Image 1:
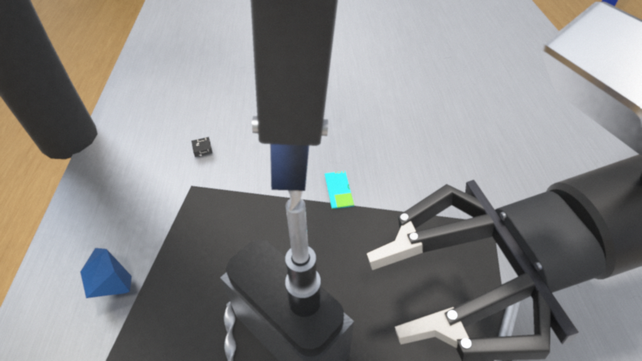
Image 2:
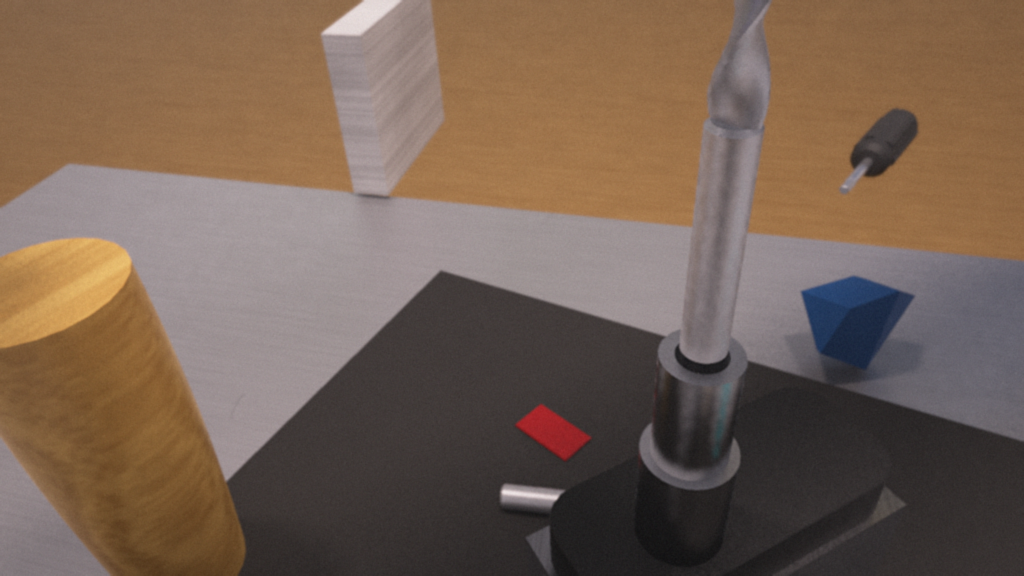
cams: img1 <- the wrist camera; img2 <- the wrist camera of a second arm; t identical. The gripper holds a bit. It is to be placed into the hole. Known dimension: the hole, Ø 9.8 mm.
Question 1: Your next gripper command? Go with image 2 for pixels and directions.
It's lined up and straight, so guide it straight in.

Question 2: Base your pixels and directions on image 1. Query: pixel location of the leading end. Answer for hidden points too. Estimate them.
[300, 256]

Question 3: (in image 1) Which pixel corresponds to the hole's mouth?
[300, 257]

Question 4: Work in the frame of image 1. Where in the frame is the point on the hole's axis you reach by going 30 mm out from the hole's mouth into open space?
[297, 223]

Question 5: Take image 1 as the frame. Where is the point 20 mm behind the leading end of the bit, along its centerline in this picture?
[298, 234]

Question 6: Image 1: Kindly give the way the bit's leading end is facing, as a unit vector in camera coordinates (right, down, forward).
[0.01, 0.65, 0.76]

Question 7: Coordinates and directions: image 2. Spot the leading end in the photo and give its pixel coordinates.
[703, 350]

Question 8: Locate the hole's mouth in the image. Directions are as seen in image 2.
[702, 355]

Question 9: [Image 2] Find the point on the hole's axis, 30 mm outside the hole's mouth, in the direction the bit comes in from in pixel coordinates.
[722, 210]

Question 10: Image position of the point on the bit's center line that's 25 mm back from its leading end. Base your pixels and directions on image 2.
[719, 231]

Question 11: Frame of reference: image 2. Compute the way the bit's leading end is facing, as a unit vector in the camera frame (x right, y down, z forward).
[0.05, 0.79, 0.61]

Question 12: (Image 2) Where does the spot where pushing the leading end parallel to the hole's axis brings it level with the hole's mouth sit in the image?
[702, 355]

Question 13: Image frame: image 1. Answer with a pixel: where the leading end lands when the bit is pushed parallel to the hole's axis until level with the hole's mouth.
[300, 257]
